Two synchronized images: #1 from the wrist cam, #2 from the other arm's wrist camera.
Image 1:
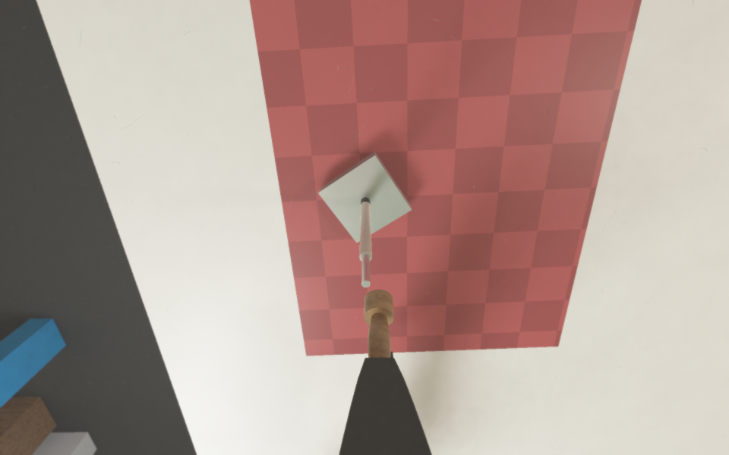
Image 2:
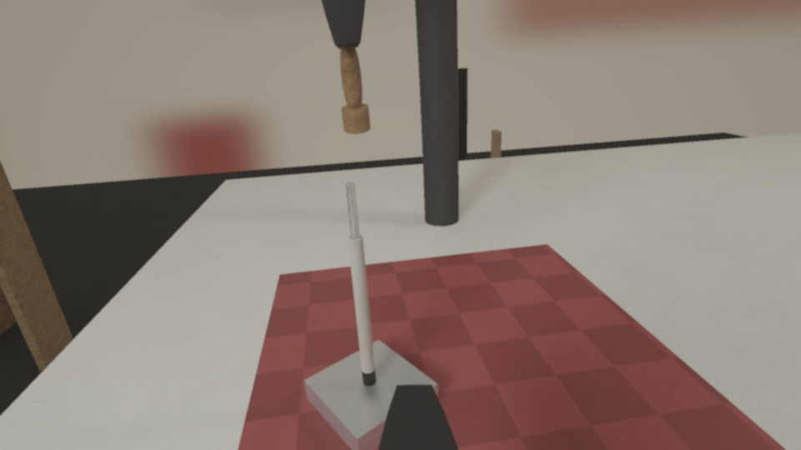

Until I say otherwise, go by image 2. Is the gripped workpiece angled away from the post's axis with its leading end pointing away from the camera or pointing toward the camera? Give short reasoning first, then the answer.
If it were straight, the gripped workpiece would be seen about 81° from end-on
It's seen about 71° from end-on
Its back end leans 81 - 71 = 10° toward the camera, so its leading end points away from the camera
Answer: Away

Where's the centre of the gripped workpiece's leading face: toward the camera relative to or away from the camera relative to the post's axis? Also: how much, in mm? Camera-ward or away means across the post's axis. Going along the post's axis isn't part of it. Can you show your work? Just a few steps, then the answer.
Image 2: leading end at [357, 129], post at [350, 183]
Image 1: leading end at [378, 299], post at [365, 284]
Let g be the gap along the axis, d the offset away from image 2's camera, and s the offset to the right in image 2
s ≈ 6.6 mm
In image 2 it looks 28.2 mm out along the axis: 0.96 g + 0.27 d = 28.2
In image 1 it looks 7.4 mm out along the axis: 0.56 g - 0.83 d - 0.01 s = 7.4
Solving: g = 26.8 mm, d = 9.1 mm
Answer: Away, 9.1 mm

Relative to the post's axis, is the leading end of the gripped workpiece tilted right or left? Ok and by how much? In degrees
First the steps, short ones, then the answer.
Leading end at [357, 129]
30 mm back along its center line: [350, 71]
If it were straight, that would be at [352, 70]
The difference has a component of 1.8 px left
At about 1.99 px/mm, that's 1.8 / 1.99 = 0.9 mm
Its back end leans asin(0.9 / 30) = 2° that way, so its leading end points right
Answer: Right, 2°
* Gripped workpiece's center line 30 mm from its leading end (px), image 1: [379, 350]
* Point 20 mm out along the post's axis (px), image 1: [366, 305]
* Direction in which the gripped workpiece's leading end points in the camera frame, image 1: [0.03, -0.58, 0.81]
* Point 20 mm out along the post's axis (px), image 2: [346, 146]
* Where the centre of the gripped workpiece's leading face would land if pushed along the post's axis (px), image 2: [361, 177]
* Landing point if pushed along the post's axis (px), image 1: [377, 270]
